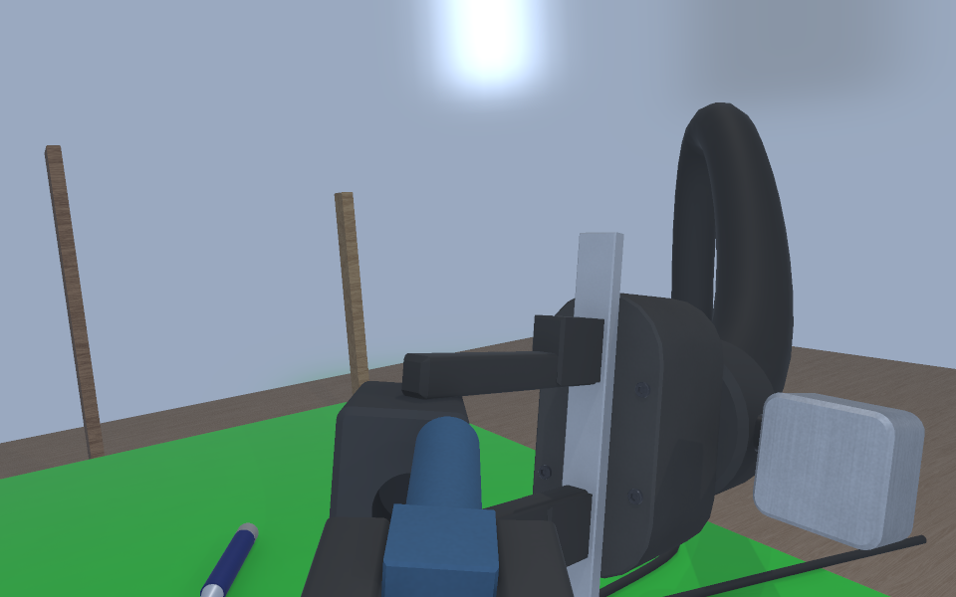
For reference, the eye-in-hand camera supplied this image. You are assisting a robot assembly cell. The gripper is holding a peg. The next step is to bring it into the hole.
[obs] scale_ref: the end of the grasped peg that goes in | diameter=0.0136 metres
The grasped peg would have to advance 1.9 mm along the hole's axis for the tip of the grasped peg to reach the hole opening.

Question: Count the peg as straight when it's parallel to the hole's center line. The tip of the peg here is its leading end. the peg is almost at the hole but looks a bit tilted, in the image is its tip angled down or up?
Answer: its tip is angled up.

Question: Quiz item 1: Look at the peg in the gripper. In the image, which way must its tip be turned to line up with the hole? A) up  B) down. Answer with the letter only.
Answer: B

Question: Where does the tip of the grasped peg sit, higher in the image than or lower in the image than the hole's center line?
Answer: higher

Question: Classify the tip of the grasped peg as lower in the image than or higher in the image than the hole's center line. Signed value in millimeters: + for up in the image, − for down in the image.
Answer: +14

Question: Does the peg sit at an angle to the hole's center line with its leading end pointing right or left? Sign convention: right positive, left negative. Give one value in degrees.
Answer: +3

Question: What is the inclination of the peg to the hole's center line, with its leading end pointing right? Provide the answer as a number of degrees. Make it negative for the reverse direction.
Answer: +3
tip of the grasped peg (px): (447,445)
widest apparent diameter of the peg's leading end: 64 px
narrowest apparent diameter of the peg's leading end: 58 px
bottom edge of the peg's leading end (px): (447,474)
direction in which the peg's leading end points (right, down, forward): [-0.01, -0.26, 0.97]
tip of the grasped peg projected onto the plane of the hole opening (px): (447,444)
